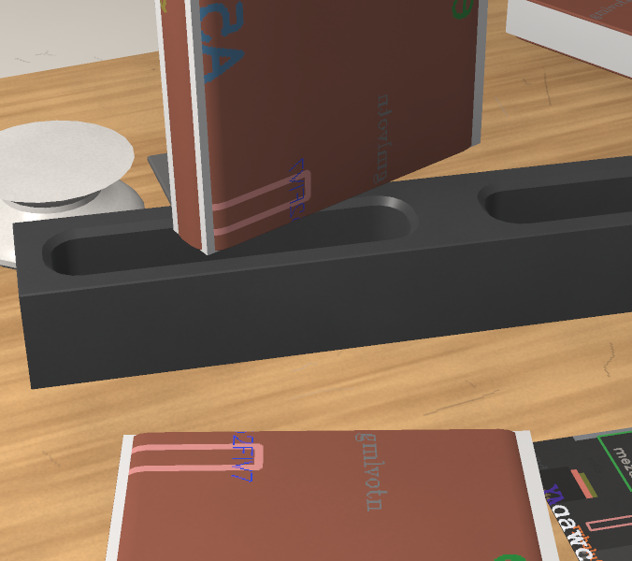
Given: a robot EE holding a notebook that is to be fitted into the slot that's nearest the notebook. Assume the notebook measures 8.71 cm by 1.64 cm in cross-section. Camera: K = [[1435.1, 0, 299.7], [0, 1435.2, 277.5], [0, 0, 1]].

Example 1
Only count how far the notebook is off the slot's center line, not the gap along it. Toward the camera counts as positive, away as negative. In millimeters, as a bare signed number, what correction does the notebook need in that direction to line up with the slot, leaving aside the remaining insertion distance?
13.7
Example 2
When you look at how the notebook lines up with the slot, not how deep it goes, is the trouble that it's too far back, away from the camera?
Yes
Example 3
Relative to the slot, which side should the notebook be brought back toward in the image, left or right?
Left
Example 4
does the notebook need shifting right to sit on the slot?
no
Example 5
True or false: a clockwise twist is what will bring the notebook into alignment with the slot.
True
